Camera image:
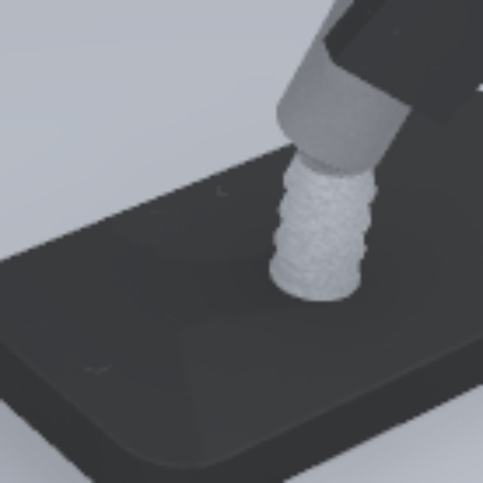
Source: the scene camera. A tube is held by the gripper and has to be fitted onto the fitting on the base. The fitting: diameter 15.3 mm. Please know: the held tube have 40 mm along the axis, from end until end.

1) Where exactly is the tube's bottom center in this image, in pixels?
(328, 133)
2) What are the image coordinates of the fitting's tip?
(334, 156)
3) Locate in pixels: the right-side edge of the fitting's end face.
(370, 162)
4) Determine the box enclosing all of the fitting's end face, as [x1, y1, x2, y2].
[298, 136, 370, 177]
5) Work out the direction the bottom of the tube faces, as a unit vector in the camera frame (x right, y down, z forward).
[-0.35, 0.72, 0.60]
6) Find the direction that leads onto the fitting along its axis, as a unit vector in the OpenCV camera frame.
[-0.05, 0.80, 0.60]
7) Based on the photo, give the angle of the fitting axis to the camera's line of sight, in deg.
56°
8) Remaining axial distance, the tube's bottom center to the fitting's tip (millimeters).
3 mm
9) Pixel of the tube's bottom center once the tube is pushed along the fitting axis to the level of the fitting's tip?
(325, 150)
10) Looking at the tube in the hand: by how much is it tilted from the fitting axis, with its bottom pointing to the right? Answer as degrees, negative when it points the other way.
-17
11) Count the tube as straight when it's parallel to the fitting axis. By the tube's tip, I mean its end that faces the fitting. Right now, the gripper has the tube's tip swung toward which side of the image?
Left
